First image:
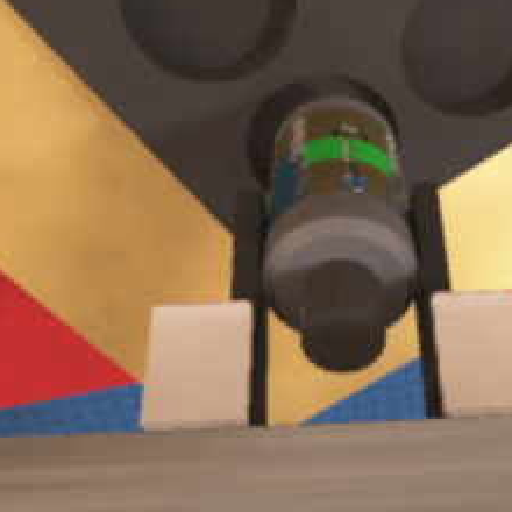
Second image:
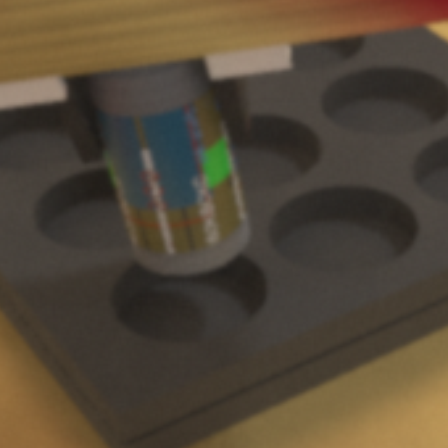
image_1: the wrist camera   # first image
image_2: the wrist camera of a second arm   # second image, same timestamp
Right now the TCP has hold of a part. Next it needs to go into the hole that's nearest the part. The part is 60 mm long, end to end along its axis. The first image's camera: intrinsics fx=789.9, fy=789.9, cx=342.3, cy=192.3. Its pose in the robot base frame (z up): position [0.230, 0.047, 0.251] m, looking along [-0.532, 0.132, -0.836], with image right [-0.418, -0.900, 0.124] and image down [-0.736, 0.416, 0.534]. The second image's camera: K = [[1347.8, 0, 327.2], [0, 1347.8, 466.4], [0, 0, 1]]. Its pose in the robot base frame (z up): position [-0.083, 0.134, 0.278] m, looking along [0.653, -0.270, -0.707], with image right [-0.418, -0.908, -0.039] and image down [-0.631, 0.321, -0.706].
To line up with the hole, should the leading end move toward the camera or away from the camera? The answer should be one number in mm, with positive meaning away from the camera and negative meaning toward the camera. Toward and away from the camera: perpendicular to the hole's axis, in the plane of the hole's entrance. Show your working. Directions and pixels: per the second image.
The second image: leading end at [193, 247], hole at [189, 291]
The first image: leading end at [335, 147], hole at [323, 145]
Let g be the gap along the axis, d the offset away from the second image's camera, and s the offset to the right in the second image
s ≈ 2.2 mm
In the second image it looks 9.3 mm out along the axis: 0.8 g + 0.6 d = 9.3
In the first image it looks 0.9 mm out along the axis: 0.49 g - 0.87 d + 0.01 s = 0.9
Solving: g = 8.7 mm, d = 3.9 mm
Answer: -3.9

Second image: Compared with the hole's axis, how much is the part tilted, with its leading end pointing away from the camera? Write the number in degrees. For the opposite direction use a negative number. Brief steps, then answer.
Leading end at [193, 247]
30 mm back along its center line: [163, 123]
If it were straight, that would be at [177, 123]
The difference has a component of 3.1 px away from the camera
At about 2.6 px/mm, that's 3.1 / 2.6 = 1.2 mm
Its back end leans asin(1.2 / 30) = 2° that way, so its leading end points toward the camera
Answer: -2

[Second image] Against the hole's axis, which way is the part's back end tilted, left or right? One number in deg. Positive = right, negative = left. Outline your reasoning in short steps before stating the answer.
Leading end at [193, 247]
30 mm back along its center line: [163, 123]
If it were straight, that would be at [177, 123]
The difference has a component of 13.5 px left
At about 5.01 px/mm, that's 13.5 / 5.01 = 2.7 mm
Its back end leans asin(2.7 / 30) = 5° that way, so its leading end points right
Answer: -5

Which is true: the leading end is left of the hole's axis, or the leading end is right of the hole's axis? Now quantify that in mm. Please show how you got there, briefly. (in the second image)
Leading end at [193, 247], hole at [189, 291]
Gap along the axis ≈ 8.8 mm
Pushed straight in, it lands at [198, 279]
Its miss has a component of 10.2 px right
Scale that way ≈ 4.57 px/mm
Offset = 10.2 / 4.57 = 2.2 mm
Answer: right, 2.2 mm
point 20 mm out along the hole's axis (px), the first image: [333, 193]
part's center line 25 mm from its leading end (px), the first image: [337, 211]
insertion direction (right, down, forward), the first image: [-0.12, -0.53, 0.84]
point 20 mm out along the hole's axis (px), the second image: [178, 214]
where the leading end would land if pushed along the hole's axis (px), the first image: [330, 128]

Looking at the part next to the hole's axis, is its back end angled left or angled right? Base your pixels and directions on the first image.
left

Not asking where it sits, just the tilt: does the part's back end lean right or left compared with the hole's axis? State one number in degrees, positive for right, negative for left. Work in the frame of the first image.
-5
